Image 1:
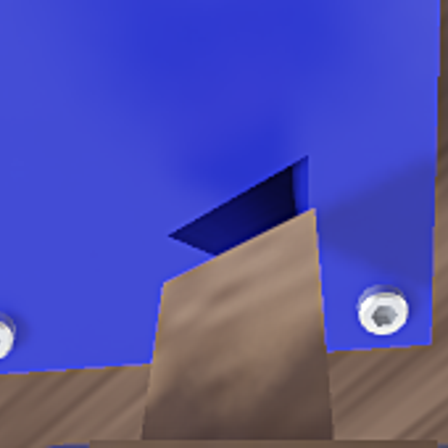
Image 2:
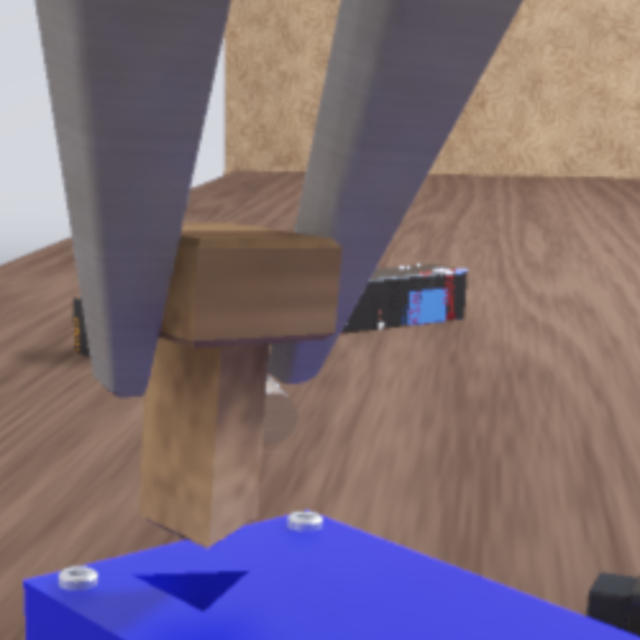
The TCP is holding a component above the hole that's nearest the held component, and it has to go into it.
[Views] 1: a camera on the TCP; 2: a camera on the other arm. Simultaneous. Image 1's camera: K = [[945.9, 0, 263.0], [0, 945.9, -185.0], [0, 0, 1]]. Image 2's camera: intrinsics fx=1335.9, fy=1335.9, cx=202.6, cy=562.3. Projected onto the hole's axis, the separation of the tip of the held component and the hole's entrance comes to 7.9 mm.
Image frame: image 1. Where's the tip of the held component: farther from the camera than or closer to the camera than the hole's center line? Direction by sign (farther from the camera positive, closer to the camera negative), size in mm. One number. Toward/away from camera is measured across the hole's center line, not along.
-1
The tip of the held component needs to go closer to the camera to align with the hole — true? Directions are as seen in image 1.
no
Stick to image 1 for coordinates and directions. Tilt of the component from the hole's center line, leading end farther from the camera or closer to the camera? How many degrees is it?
farther, 0.4 deg
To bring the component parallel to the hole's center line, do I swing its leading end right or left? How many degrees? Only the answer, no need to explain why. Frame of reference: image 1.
left, 3.7 deg
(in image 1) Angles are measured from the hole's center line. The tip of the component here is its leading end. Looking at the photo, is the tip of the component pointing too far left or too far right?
It's pointing too far right.
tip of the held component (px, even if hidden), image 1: [263, 276]
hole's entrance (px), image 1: [261, 230]
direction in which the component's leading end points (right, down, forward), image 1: [0.00, -0.23, 0.97]
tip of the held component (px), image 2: [201, 532]
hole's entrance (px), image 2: [195, 585]
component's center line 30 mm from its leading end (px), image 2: [214, 309]
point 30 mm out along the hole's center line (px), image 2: [195, 370]
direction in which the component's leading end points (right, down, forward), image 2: [-0.06, 0.95, 0.31]
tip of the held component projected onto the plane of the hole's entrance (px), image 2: [201, 586]
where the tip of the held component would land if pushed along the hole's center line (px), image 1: [258, 222]
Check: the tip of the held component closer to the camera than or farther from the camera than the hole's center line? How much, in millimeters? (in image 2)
closer, 1 mm
